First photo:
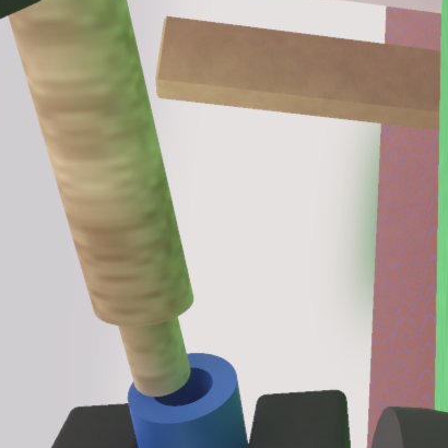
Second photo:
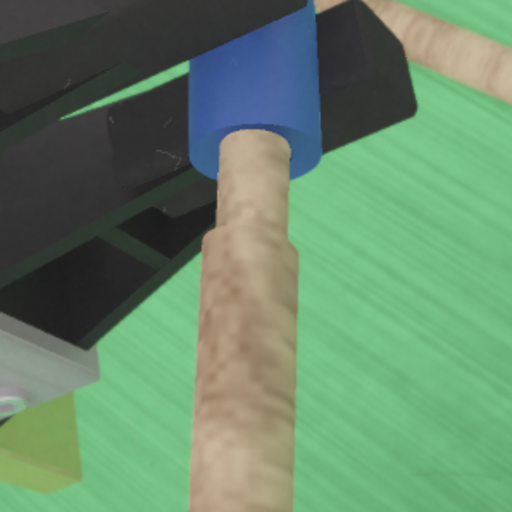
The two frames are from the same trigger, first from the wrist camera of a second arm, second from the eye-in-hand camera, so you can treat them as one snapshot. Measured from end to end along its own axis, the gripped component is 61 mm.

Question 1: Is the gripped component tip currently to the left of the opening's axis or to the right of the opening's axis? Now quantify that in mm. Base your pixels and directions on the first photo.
Left, 1.6 mm
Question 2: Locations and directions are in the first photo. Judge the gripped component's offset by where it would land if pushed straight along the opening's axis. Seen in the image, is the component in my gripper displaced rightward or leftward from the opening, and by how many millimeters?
Leftward, 1.6 mm
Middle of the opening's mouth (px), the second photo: (256, 155)
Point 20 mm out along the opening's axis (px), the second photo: (262, 404)
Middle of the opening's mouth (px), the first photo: (182, 386)
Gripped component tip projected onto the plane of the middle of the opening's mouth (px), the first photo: (163, 380)
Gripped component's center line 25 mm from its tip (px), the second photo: (243, 469)
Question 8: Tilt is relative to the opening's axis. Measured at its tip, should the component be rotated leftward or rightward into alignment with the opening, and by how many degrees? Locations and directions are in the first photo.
Leftward, 2°
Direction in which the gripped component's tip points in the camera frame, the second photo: [-0.03, -0.91, 0.40]
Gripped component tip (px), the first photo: (163, 378)
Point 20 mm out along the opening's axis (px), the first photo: (144, 194)
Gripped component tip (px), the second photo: (255, 145)
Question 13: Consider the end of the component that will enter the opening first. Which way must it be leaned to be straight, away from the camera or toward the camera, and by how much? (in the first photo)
Toward the camera, 3°
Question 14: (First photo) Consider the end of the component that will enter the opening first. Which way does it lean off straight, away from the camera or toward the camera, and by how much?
Away from the camera, 3°
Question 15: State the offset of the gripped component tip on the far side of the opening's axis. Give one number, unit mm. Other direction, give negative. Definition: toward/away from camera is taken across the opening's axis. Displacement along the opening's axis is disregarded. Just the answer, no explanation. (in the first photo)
1.6
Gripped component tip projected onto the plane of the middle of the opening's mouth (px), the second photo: (255, 141)
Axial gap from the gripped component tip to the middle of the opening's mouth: 0.3 mm
